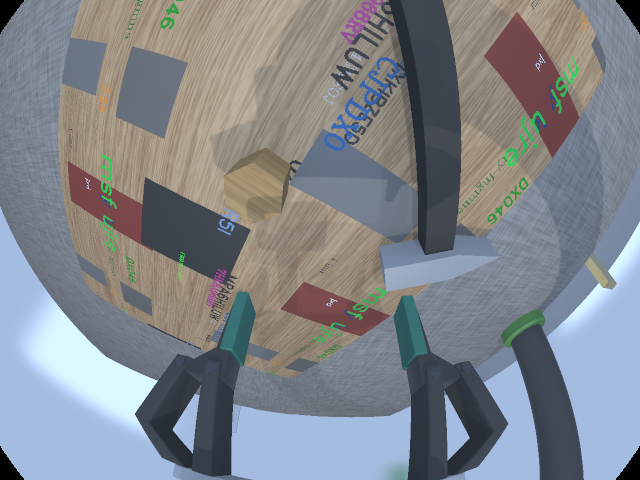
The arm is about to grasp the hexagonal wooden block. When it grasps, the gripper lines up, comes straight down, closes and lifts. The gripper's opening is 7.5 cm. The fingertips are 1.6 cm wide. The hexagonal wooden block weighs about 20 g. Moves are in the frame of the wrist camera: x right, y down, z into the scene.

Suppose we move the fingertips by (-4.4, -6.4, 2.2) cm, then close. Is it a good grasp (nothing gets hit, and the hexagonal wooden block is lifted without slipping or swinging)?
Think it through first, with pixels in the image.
Open fingertips: (198, 193) and (312, 190)
Their height above the table: 2.4 cm
Way in: clear.
The fingers overlap it by 0.6 cm from their tips.
Width at the pads: 3.7 cm
Once gripped, the pads press on it head-on.
Weight: about 20 g
Center of mass: (258, 184), 0.0 cm horizontally from the middle of where it's gripped
The pads can hold that.
Answer: Yes.

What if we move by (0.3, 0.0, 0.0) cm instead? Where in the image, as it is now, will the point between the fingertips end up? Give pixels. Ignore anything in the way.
(330, 307)

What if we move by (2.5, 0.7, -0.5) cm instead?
(375, 322)
